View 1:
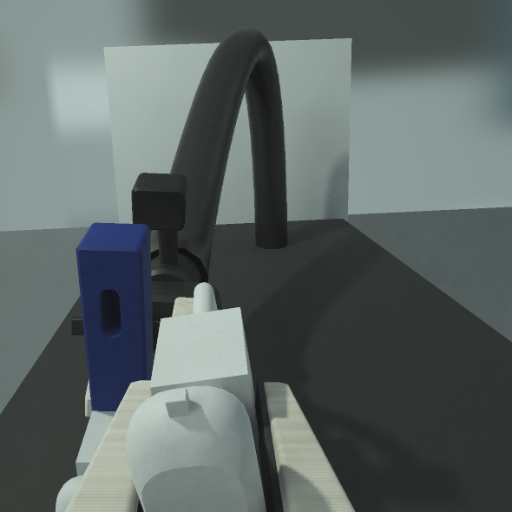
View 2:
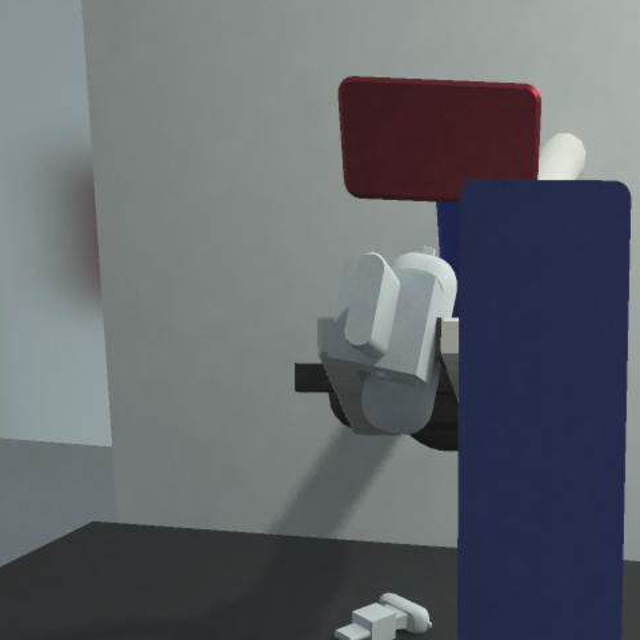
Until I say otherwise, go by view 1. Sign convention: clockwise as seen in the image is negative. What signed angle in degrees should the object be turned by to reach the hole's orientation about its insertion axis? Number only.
-11.2

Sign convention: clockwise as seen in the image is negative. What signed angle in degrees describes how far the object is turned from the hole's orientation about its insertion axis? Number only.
11.2

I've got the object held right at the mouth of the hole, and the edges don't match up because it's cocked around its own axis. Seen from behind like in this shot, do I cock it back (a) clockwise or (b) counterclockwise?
a

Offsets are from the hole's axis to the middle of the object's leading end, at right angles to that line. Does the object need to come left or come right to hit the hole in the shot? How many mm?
Left, 26.5 mm

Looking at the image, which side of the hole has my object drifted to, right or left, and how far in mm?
Right, 26.5 mm

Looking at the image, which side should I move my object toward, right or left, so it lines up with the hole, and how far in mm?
Left, 26.5 mm

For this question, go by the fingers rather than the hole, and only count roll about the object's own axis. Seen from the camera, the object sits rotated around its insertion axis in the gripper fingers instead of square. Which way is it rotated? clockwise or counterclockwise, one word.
counterclockwise

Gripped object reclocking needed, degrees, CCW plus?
-11.2°

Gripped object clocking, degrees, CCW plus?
+11.2°

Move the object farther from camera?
Yes

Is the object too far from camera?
No

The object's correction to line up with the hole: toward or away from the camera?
Away
